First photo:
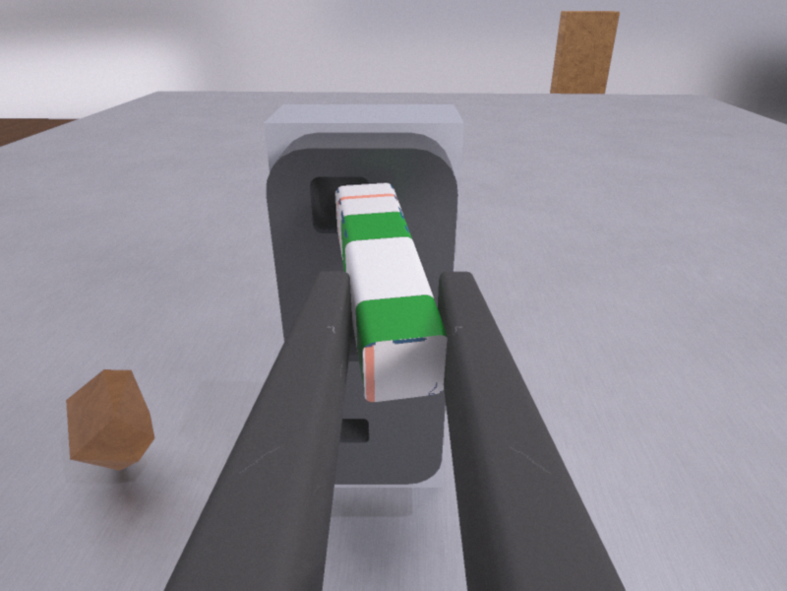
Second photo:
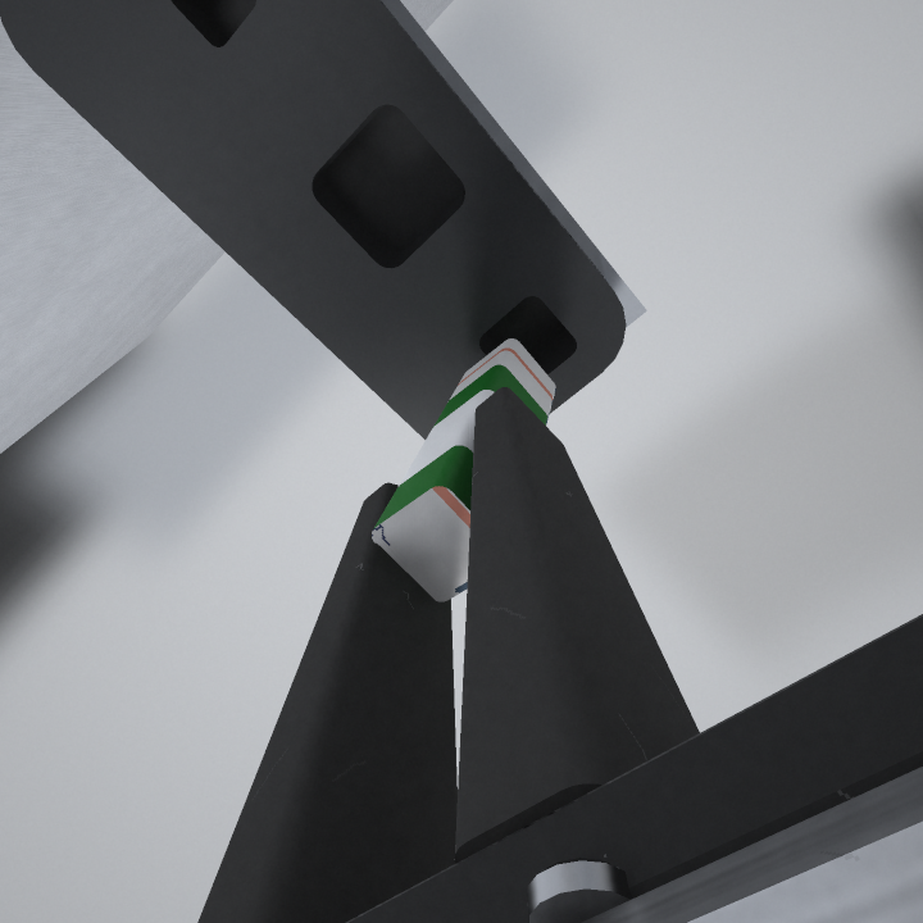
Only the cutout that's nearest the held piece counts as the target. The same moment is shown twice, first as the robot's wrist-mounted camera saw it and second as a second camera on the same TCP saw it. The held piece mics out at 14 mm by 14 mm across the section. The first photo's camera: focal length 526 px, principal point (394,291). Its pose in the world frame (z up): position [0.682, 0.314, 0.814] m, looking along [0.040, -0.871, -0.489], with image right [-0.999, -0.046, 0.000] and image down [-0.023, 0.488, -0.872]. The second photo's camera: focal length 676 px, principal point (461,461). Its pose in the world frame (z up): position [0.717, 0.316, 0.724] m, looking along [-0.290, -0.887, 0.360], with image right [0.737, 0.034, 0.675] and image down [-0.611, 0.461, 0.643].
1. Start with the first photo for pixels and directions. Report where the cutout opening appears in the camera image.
(341,205)

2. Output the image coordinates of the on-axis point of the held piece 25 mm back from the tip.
(380,268)

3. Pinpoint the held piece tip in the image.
(365,210)

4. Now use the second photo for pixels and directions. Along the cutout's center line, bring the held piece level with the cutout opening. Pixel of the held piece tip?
(507,370)

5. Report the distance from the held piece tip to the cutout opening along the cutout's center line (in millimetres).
6.9

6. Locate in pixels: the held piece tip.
(509,383)

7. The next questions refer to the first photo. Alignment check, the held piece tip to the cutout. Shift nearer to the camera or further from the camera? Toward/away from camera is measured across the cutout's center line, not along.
further

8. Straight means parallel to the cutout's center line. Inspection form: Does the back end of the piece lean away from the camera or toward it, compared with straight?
The back end leans 6° away from the camera.

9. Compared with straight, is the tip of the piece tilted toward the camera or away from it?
The tip is tilted 6° toward the camera.

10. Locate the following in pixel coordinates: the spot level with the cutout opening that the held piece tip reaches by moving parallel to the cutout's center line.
(366,201)

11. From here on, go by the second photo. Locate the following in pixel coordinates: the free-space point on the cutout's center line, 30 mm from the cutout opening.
(544,407)

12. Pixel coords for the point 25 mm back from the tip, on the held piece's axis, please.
(484,441)

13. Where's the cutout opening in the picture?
(528,344)

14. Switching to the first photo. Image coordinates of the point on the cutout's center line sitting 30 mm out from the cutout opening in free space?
(328,255)

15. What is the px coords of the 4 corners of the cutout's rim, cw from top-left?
(309,176), (370,176), (371,233), (313,233)

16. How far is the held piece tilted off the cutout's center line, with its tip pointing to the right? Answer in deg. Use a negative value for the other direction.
-11
